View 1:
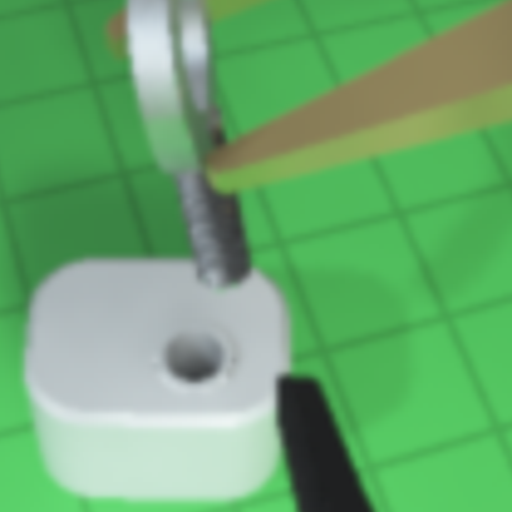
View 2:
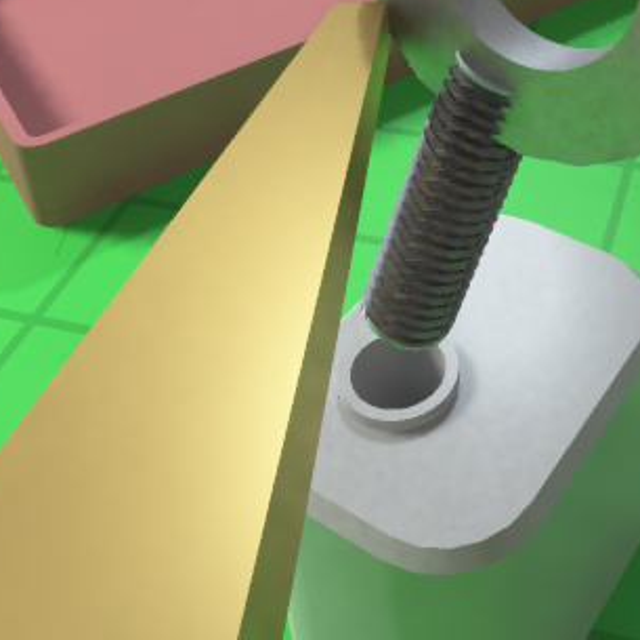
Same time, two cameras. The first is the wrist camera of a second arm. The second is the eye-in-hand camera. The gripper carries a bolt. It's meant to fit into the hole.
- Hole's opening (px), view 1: (194, 355)

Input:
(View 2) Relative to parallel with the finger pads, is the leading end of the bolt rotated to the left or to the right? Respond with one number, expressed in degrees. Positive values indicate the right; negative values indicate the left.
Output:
-19
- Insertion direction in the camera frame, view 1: [0.00, 0.61, 0.79]
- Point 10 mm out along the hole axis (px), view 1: (194, 327)
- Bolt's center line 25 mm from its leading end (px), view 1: (200, 156)

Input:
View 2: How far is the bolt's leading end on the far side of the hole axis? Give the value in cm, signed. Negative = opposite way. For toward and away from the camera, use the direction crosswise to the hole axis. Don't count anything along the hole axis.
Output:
-0.9

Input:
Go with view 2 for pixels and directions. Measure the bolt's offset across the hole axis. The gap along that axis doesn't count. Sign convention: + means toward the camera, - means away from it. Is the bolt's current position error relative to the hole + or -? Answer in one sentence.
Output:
The error is +.
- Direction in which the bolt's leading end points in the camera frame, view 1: [0.19, 0.80, 0.57]
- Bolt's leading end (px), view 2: (406, 314)
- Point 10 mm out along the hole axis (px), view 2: (391, 306)

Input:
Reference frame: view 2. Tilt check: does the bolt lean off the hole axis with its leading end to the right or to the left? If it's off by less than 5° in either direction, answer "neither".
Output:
Left

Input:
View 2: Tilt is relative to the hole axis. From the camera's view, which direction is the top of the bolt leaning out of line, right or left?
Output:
Right
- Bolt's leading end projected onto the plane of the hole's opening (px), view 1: (223, 324)
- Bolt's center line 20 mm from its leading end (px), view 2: (463, 168)
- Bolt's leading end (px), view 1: (225, 272)
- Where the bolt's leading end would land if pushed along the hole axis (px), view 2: (417, 429)
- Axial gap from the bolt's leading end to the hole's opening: 1.7 cm
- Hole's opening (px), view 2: (398, 369)

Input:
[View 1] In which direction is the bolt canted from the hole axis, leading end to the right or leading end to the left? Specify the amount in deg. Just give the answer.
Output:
11° right

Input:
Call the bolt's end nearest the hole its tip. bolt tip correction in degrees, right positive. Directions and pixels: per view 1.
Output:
-11
